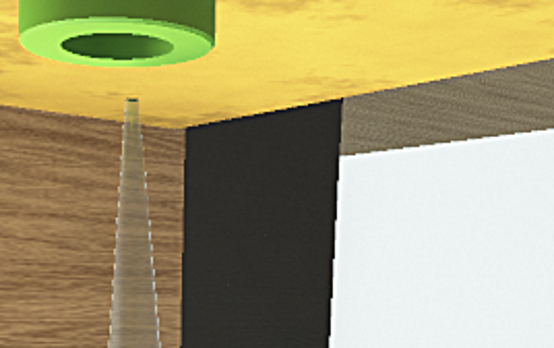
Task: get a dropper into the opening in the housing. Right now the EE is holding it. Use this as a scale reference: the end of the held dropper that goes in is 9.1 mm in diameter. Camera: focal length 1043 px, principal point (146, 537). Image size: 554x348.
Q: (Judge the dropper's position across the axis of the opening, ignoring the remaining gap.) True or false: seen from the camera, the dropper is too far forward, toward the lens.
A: False

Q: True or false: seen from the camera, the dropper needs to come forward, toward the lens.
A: True

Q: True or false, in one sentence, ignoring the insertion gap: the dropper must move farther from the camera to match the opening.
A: False, it must not move farther from the camera.

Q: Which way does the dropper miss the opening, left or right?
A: right

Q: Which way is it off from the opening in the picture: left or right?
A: Right
